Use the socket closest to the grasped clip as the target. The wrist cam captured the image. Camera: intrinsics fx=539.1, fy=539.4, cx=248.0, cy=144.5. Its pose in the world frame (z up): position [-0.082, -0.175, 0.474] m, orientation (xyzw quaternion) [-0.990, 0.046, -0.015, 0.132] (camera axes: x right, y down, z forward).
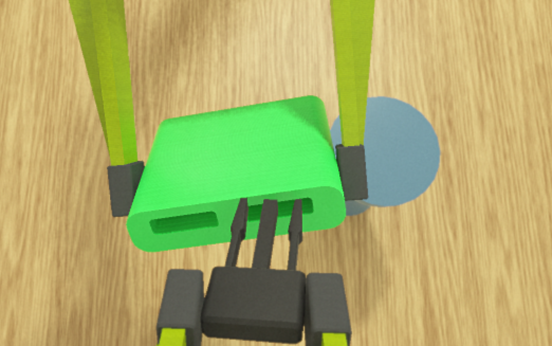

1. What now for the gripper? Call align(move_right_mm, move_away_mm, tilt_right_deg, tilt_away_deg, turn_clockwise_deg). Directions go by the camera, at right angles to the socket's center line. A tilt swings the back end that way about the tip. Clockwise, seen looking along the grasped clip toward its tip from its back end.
align(2.1, 5.1, 7, -5, -7)

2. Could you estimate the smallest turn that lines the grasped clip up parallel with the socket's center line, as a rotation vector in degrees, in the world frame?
[-5, 5, 5]

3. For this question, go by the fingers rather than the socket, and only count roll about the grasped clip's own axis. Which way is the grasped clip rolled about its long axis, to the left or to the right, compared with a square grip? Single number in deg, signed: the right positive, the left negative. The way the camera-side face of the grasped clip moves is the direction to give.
-5

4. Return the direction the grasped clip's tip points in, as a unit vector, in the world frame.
[0.23, 0.76, -0.61]

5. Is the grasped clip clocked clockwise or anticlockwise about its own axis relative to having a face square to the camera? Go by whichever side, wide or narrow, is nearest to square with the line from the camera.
Anticlockwise
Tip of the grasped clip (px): (271, 204)
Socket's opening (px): (278, 210)
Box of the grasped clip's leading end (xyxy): [240, 197, 302, 212]
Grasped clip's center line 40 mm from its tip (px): (252, 316)
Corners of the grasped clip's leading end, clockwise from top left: (240, 197), (301, 199), (302, 212), (241, 209)
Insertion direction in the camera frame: [0.02, -0.52, 0.85]
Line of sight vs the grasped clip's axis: 43 degrees
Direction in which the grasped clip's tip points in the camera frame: [0.15, -0.59, 0.79]
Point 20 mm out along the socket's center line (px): (279, 254)
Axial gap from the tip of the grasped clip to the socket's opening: 4 mm
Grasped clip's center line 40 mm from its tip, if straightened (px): (273, 308)
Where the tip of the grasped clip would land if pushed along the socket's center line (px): (271, 197)
